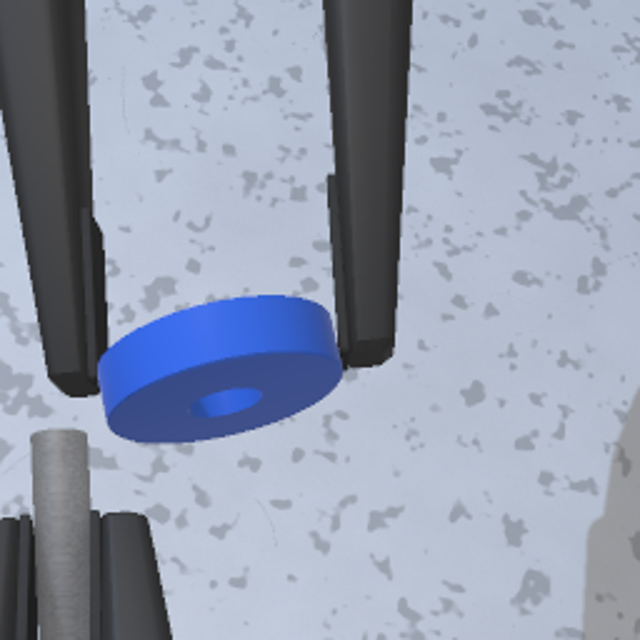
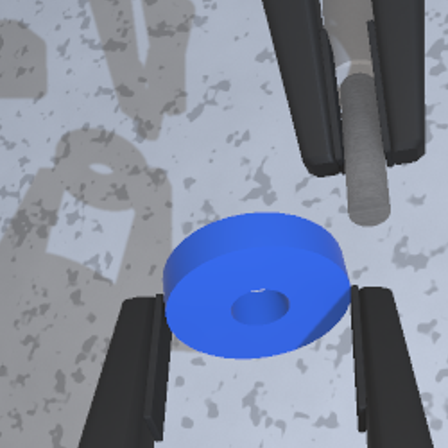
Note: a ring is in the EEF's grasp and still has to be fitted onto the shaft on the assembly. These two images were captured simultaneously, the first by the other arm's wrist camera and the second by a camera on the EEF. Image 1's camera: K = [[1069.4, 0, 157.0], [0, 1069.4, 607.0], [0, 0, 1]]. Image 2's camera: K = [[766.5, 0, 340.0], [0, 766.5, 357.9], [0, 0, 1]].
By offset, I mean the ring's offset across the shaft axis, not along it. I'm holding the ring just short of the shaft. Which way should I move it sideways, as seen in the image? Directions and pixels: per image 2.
Right.

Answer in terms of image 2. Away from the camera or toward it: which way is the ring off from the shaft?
away

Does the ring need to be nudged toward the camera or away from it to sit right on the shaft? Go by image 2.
Toward it

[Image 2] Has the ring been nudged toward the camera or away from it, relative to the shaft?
Away from it

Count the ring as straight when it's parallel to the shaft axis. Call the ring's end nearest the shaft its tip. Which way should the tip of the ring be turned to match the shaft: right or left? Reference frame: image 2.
Right
